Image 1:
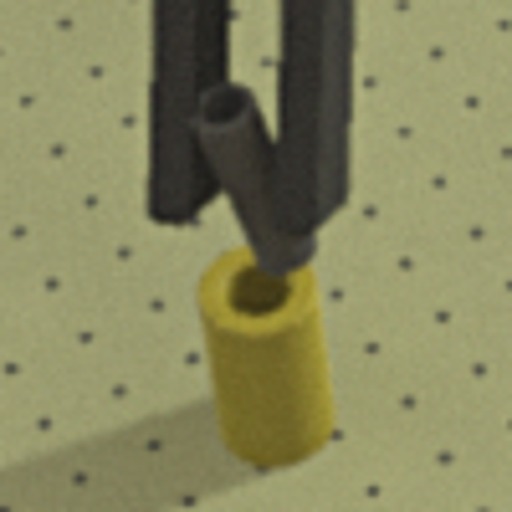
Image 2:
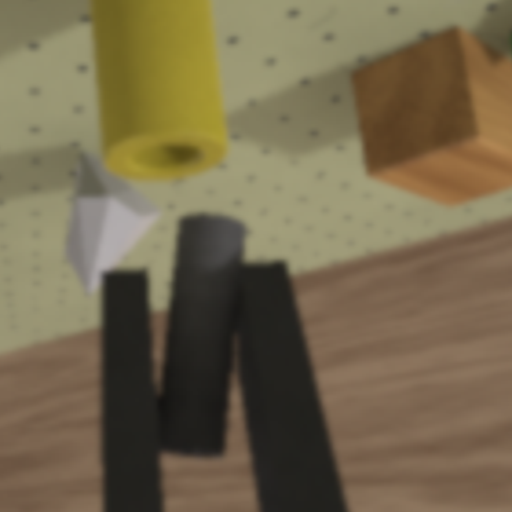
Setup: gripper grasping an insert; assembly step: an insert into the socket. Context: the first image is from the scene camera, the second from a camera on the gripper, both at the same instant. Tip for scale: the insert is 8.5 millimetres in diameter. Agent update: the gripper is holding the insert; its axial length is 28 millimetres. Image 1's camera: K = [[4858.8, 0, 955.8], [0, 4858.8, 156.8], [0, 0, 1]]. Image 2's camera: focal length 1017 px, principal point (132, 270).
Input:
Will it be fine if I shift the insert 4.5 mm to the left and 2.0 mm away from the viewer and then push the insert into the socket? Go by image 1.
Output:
Not yet. Tilt the insert's tail end 11° to the right and 4° toward the viewer, pivoting on its tip. Then make that move, and guide it straight in.
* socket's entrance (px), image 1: (256, 287)
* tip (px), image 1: (287, 250)
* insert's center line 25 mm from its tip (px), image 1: (229, 123)
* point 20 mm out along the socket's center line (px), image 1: (241, 189)
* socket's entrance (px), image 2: (165, 159)
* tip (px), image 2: (212, 224)
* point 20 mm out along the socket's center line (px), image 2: (181, 315)
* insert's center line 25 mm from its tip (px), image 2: (191, 427)
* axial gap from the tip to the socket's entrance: 8.9 mm
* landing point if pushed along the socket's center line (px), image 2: (204, 157)
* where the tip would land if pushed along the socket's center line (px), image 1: (293, 293)
